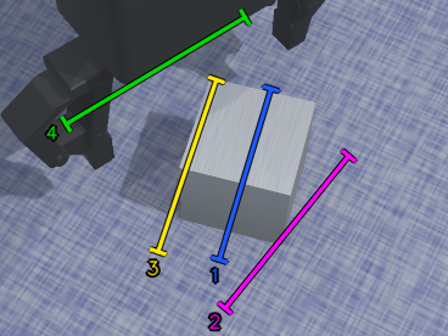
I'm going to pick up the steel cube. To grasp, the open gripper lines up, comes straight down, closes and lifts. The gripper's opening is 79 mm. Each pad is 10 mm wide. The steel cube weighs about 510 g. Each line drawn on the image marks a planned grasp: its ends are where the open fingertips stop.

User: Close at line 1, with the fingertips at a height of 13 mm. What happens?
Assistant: It's held firmly, and lifts cleanly.
